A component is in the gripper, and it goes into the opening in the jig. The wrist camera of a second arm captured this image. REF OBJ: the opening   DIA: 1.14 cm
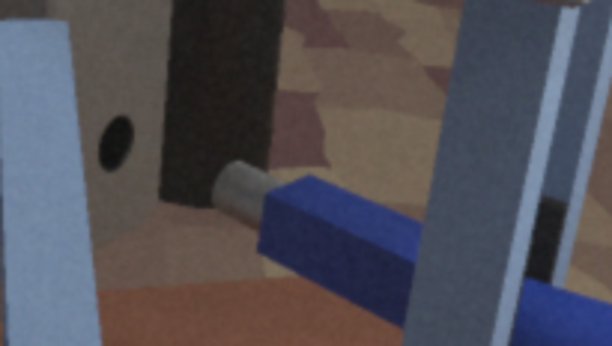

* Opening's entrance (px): (116, 143)
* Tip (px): (228, 186)
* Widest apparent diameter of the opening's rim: 54 px
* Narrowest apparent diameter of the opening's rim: 30 px
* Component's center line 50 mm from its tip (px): (496, 314)
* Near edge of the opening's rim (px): (102, 138)
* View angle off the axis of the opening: 57°
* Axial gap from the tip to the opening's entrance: 24.6 mm
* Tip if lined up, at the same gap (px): (220, 180)
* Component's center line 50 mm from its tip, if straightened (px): (512, 287)
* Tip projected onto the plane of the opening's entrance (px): (125, 149)
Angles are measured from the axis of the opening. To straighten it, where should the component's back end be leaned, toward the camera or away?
It should be leaned away from the camera.
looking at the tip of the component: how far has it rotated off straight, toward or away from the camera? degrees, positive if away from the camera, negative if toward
+4°
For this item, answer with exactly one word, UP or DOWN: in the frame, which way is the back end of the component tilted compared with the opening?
DOWN
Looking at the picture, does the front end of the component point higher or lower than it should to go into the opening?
higher
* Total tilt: 7°
